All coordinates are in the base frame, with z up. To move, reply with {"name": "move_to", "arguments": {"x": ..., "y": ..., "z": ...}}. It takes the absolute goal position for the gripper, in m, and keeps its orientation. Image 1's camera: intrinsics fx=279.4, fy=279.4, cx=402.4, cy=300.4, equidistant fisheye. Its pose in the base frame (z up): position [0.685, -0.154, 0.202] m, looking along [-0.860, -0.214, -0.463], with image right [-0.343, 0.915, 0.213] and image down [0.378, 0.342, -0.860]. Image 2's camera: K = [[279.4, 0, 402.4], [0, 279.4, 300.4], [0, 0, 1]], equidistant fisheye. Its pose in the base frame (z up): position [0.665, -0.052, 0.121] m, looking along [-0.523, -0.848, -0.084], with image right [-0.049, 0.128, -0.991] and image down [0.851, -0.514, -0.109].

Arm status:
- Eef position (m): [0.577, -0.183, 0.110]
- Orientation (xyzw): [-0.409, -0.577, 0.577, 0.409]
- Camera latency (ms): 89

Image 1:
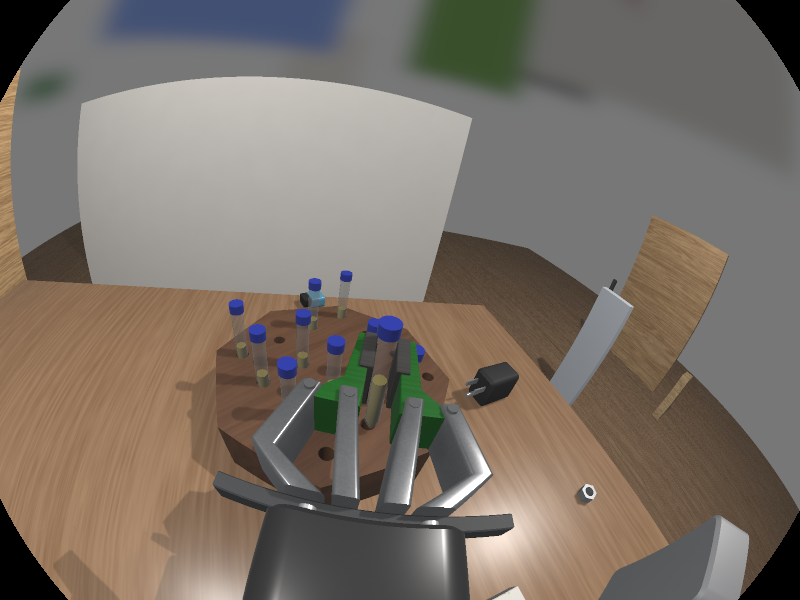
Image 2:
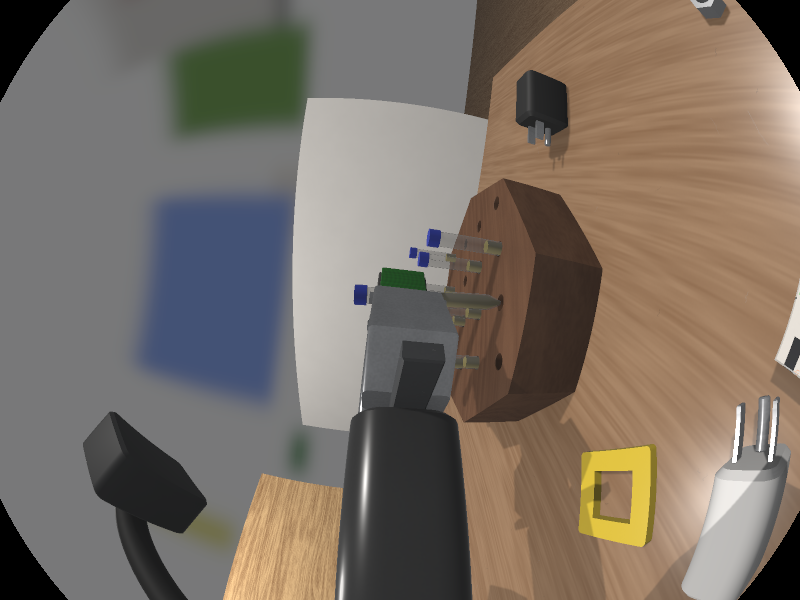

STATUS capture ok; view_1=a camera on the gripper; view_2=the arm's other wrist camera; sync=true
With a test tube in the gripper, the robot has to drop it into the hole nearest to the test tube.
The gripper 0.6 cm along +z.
{"name": "move_to", "arguments": {"x": 0.577, "y": -0.183, "z": 0.116}}
